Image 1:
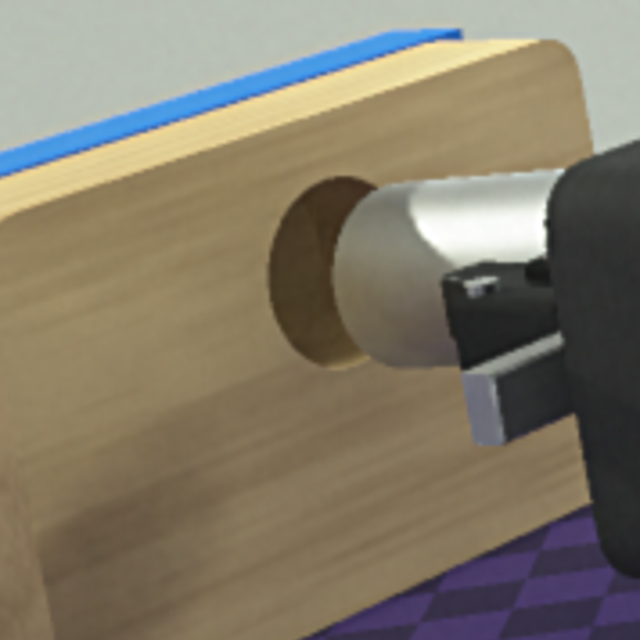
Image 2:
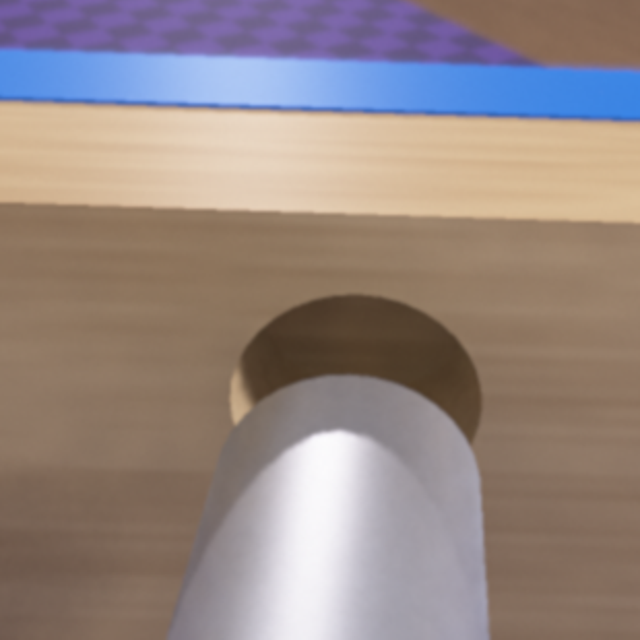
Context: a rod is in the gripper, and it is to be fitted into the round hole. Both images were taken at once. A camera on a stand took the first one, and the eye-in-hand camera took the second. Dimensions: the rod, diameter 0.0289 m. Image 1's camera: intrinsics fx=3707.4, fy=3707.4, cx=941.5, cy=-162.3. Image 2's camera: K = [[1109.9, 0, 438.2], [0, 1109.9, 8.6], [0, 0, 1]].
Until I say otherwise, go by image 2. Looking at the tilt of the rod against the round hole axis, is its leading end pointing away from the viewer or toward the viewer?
away

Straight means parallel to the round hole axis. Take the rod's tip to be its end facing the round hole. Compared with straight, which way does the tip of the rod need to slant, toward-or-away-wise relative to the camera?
Toward the camera
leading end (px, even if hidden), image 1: x=395, y=276
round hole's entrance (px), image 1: x=342, y=272
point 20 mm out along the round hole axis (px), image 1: x=428, y=274
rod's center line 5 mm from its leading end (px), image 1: x=417, y=274
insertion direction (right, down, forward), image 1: [-0.77, 0.05, 0.63]
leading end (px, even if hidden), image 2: x=348, y=480
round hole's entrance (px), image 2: x=356, y=403
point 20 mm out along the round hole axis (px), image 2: x=342, y=529
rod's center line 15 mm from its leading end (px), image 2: x=337, y=583
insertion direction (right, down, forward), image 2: [0.00, -0.32, 0.95]
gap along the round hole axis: 12.5 mm
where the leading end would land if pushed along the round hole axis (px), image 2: x=356, y=406
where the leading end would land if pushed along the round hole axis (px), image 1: x=342, y=274

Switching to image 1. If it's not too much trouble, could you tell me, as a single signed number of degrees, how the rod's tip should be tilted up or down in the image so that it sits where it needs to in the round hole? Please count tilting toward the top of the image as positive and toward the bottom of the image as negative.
+3°

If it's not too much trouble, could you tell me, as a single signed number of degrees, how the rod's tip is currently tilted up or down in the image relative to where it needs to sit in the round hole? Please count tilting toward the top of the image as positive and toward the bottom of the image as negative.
-3°
